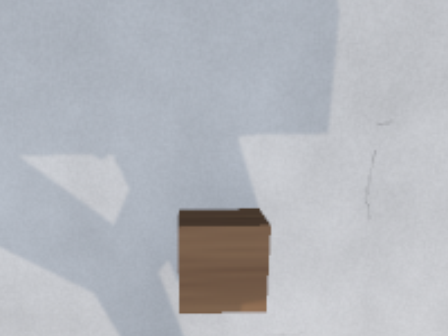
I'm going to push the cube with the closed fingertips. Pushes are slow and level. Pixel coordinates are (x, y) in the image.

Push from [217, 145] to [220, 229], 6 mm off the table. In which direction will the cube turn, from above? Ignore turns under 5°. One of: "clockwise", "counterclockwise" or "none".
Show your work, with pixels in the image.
In the image, it goes mostly down.
The center of mass is at [220, 259]. Projected to the push's height, it's at [219, 254].
The push's line passes through the center of mass.
Pushing down, through the center of mass, slides it with almost no turn.
Answer: none
